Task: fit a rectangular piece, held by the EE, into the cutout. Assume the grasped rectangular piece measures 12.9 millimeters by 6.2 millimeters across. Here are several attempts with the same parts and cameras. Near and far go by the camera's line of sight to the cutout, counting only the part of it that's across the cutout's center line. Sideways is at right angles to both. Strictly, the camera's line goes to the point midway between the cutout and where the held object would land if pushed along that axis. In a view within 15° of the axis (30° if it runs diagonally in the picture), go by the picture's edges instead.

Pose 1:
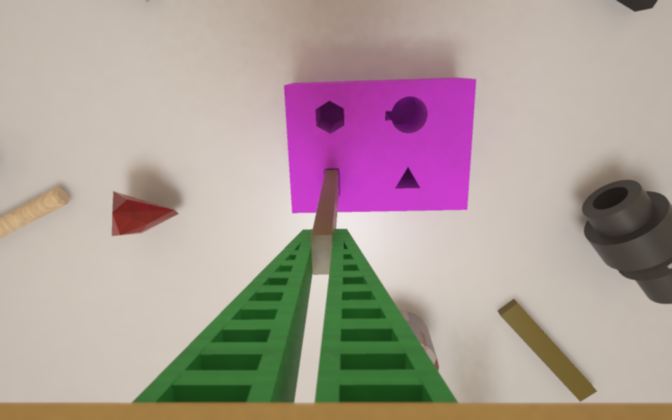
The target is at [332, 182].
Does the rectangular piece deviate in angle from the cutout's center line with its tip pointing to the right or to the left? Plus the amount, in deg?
0°
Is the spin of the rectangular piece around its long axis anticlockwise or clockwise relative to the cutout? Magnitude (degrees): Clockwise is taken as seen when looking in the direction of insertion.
0°
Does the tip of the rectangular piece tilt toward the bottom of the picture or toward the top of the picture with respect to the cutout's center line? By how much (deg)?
0°
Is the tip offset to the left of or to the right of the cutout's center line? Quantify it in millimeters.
0.0 mm

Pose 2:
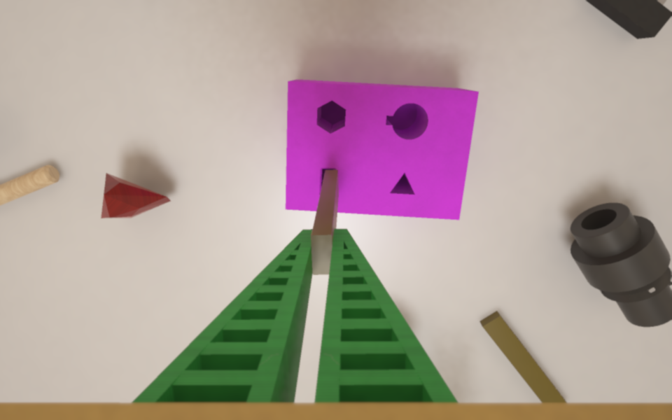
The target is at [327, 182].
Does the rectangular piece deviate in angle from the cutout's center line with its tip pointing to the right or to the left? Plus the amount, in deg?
0°
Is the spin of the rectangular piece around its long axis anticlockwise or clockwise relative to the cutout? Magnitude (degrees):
5° anticlockwise
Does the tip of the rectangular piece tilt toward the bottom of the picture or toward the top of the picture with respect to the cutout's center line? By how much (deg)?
0°
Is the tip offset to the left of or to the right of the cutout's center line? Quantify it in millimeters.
2.0 mm right

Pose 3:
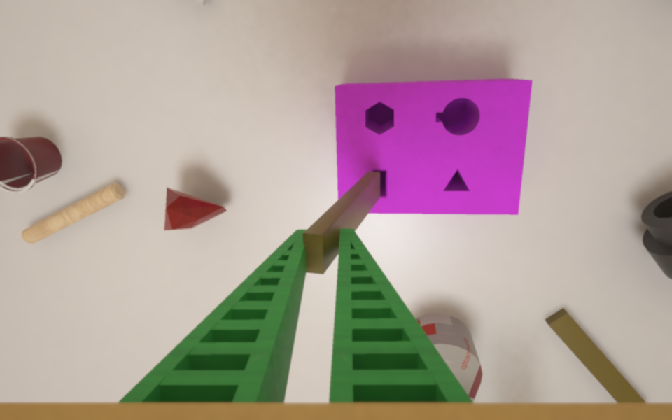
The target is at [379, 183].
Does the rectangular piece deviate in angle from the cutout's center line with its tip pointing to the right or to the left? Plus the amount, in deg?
10° right
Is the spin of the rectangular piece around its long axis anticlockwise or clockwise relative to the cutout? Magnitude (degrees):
0°
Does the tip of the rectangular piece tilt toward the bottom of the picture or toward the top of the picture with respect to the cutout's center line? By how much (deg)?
0°
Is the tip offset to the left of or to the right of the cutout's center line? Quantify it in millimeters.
2.7 mm left

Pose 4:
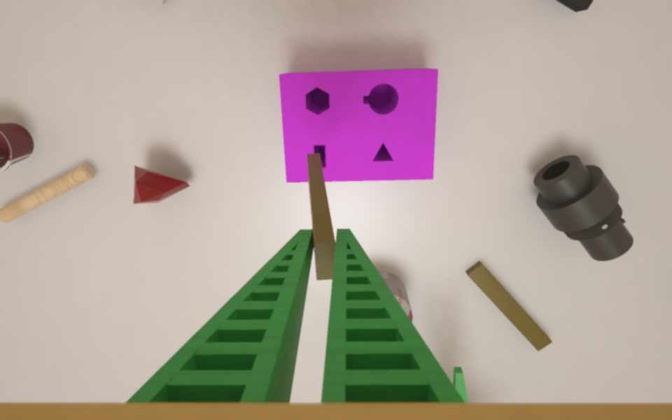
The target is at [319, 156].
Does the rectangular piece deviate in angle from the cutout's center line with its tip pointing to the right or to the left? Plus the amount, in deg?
6° left
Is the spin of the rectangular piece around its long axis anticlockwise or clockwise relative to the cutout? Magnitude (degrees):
0°
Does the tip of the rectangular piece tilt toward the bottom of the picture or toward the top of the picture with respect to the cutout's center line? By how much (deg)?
6° up
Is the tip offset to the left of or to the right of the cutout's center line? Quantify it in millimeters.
0.1 mm left

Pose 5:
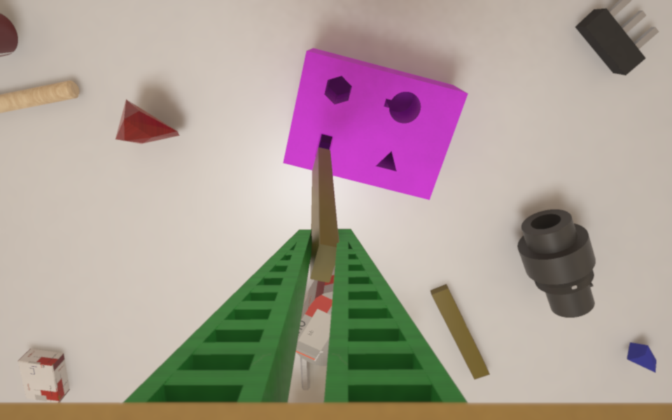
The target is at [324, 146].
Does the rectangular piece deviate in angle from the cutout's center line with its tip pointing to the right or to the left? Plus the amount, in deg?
5° left
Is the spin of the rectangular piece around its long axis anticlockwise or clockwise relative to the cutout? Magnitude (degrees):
0°
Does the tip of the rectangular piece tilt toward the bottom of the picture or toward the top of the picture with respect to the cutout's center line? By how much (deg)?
4° up
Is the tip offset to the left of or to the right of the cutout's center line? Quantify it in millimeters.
1.1 mm right

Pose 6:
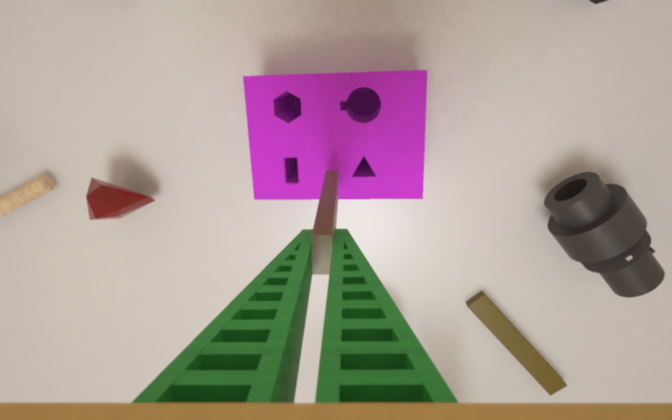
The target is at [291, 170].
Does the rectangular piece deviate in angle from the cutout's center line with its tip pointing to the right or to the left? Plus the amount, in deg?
3° left
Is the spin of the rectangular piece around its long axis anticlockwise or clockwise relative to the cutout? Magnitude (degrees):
1° clockwise
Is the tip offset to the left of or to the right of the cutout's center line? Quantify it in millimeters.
20.6 mm right

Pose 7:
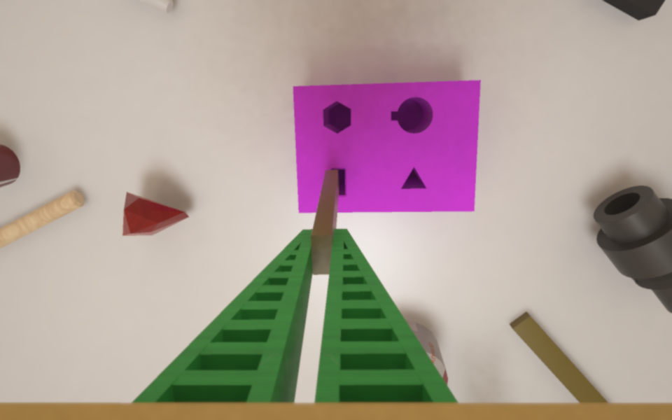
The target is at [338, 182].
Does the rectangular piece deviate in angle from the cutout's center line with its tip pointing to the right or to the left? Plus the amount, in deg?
2° left
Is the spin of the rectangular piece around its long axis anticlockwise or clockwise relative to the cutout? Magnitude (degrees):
0°
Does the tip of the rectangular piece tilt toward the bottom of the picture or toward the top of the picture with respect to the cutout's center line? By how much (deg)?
5° up
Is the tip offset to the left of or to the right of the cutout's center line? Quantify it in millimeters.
3.0 mm left

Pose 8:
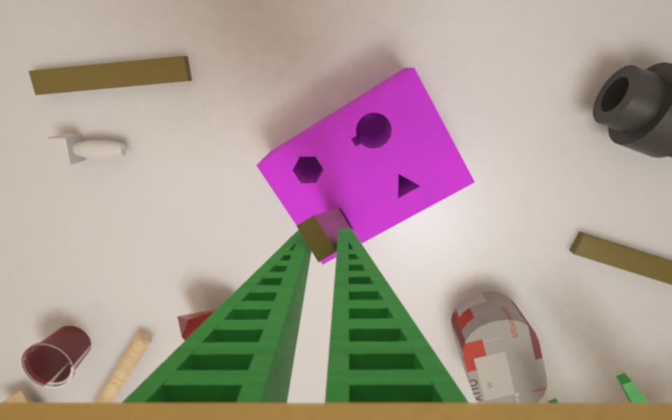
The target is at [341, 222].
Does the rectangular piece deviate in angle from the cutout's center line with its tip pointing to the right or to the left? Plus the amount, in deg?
4° right
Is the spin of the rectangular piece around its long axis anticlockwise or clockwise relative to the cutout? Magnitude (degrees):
1° anticlockwise
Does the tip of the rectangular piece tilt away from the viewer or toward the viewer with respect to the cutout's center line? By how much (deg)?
16° away
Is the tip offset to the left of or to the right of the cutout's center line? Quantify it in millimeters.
0.8 mm left
